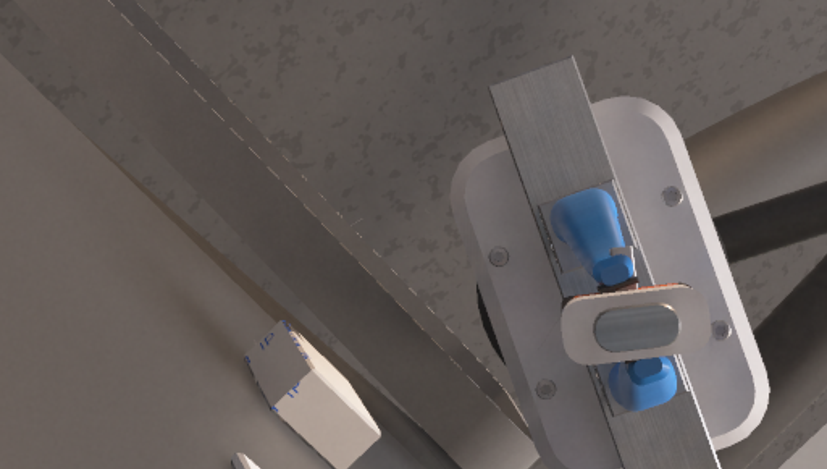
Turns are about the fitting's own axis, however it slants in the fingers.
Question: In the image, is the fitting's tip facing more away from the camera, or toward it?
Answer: toward
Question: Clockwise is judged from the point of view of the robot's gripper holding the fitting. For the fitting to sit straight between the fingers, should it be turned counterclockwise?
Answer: no
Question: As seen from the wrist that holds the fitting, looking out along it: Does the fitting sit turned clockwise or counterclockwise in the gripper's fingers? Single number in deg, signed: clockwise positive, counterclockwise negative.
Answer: -12
